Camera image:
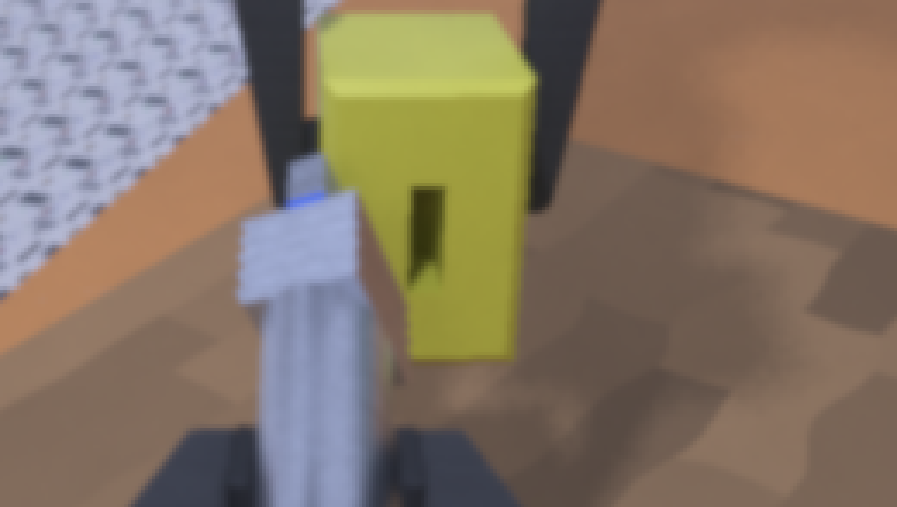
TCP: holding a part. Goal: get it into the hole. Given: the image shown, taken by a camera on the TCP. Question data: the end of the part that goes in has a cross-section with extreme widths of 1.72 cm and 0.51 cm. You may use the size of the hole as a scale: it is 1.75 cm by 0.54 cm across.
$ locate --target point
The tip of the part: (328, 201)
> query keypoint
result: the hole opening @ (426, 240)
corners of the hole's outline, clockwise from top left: (410, 186), (446, 186), (441, 292), (407, 292)
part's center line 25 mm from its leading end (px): (327, 322)
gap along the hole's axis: 9.2 mm
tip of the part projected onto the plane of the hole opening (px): (326, 180)
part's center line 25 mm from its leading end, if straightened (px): (333, 269)
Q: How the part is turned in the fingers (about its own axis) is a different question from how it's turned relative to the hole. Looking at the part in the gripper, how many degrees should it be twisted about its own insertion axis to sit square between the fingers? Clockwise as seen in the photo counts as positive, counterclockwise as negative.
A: 20°
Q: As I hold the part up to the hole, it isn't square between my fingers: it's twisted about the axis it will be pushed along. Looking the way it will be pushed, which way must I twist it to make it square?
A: Clockwise
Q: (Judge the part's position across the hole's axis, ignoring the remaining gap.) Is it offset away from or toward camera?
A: Toward
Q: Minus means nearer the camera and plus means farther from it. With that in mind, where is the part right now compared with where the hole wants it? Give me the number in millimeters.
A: -12.3 mm
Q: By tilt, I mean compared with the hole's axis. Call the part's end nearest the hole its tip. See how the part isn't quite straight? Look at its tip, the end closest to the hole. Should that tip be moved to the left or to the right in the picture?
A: Left
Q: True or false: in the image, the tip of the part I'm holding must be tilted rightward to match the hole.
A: False
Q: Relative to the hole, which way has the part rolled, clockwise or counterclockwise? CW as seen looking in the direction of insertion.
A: counterclockwise
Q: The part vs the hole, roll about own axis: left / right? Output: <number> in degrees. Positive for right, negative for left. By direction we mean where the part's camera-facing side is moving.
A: -20
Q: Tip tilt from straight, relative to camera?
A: 18° toward the camera.
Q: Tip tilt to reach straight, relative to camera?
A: 18° away from the camera.
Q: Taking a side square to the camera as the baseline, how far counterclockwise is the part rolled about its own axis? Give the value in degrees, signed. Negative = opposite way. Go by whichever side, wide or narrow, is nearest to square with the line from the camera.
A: +20
